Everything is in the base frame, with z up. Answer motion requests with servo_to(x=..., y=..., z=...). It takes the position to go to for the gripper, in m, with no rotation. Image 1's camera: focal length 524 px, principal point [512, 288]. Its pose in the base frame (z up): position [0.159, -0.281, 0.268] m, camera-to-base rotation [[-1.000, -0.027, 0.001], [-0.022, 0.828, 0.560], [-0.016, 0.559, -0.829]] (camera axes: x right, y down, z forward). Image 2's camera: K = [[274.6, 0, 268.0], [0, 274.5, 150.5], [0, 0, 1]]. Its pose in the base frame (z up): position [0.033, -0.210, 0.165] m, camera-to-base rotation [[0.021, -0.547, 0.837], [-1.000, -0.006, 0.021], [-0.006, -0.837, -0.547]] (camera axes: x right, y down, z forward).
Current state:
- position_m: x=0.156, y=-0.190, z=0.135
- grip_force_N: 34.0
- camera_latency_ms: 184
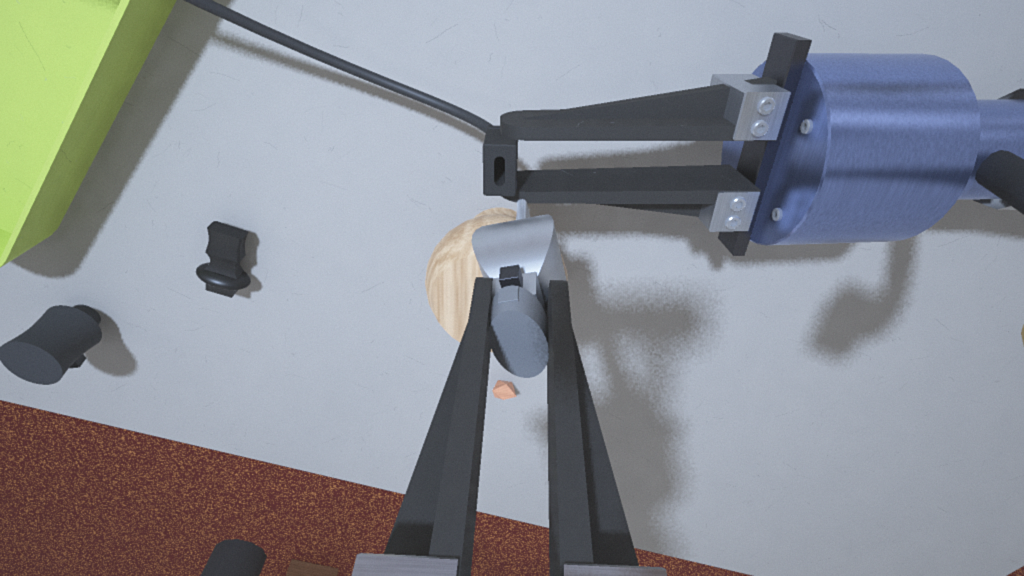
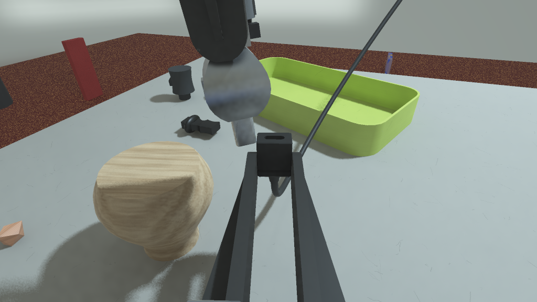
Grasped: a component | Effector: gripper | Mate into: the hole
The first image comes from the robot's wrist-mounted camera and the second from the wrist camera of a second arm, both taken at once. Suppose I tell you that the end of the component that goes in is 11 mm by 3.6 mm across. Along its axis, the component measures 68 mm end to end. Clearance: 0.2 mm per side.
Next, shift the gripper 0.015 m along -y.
servo_to(x=0.156, y=-0.205, z=0.135)

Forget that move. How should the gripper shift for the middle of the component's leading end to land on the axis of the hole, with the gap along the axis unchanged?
servo_to(x=0.165, y=-0.205, z=0.135)

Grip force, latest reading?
34.0 N
